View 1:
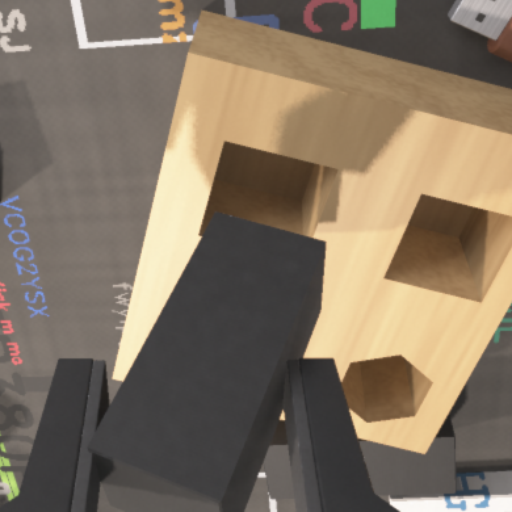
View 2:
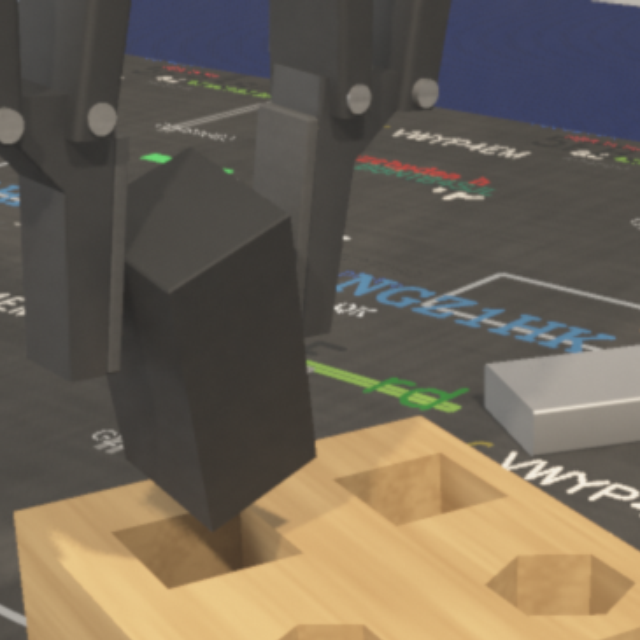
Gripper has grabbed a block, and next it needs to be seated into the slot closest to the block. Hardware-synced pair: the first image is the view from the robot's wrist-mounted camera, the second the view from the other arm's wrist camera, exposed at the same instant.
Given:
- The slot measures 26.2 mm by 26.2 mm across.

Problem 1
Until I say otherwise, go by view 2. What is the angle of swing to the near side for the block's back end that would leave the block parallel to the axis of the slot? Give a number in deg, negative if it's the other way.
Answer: -25
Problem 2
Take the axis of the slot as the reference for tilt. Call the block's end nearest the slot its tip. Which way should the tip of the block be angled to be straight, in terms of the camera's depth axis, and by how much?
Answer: Toward the camera, 25°
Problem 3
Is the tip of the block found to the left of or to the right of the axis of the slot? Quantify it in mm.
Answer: right, 4 mm
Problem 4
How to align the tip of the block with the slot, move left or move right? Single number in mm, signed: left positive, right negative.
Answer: 4
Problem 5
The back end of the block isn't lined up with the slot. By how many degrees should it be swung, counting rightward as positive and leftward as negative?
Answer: +4°
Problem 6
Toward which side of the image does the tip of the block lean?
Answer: Right
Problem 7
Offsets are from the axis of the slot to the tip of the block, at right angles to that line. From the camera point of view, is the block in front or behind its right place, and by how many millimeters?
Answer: In front, 2 mm
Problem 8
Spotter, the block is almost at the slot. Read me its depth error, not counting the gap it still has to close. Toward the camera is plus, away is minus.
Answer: +2 mm
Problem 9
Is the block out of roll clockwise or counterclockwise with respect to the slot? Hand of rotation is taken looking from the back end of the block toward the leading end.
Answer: counterclockwise
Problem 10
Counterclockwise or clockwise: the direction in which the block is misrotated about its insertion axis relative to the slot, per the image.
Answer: counterclockwise
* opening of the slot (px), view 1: [265, 203]
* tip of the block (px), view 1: [270, 261]
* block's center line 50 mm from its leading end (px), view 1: [173, 473]
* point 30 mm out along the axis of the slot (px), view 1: [262, 281]
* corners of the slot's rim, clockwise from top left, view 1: [224, 140], [338, 169], [303, 261], [198, 235]
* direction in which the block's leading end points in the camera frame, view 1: [0.40, -0.69, 0.60]
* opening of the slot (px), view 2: [205, 542]
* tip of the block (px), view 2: [221, 459]
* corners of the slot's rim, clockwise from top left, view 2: [110, 532], [239, 500], [304, 553], [168, 589]
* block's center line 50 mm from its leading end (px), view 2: [184, 244]
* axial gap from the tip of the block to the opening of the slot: 17 mm
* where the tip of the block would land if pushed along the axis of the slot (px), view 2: [226, 547]
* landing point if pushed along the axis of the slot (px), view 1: [271, 218]
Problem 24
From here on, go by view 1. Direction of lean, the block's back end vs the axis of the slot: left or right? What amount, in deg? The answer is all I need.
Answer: left, 18°
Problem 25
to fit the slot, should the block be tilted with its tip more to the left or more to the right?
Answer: left
